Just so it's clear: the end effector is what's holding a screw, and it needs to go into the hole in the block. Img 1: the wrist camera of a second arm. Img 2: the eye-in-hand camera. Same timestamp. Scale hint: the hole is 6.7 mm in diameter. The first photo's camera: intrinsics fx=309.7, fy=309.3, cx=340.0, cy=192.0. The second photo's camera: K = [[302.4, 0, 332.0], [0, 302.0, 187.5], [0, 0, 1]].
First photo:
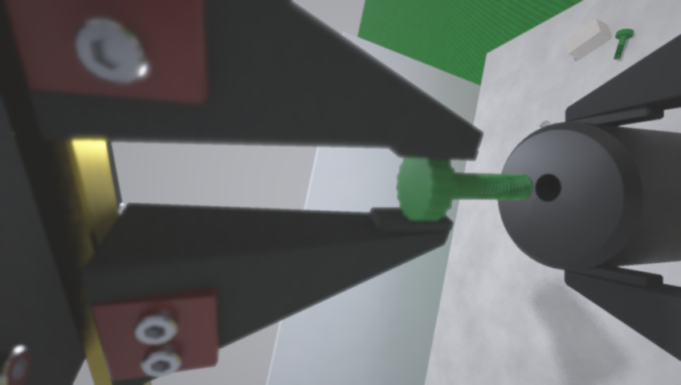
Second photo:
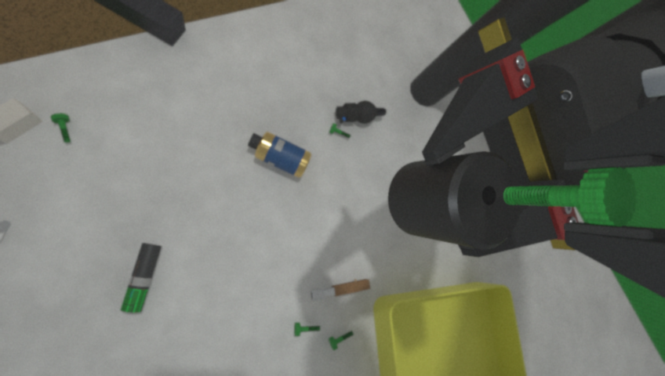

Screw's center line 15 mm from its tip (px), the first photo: x=468, y=186
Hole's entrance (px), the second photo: x=489, y=195
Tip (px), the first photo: x=522, y=187
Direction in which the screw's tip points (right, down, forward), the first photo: [0.96, 0.01, 0.29]
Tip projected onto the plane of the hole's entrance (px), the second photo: x=489, y=195
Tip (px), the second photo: x=509, y=195
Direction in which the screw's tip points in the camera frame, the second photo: [-0.38, 0.02, 0.92]
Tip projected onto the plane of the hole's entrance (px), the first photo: x=547, y=187
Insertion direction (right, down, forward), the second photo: [-0.38, 0.02, 0.92]
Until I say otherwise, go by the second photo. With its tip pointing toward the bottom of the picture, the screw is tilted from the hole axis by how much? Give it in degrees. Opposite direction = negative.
0
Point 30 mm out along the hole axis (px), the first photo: x=438, y=185
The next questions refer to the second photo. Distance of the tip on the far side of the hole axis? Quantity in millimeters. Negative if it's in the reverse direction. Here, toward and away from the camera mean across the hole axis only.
0.0
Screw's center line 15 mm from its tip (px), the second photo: x=558, y=196
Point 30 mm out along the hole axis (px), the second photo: x=590, y=196
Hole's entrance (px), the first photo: x=547, y=187
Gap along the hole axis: 7.5 mm
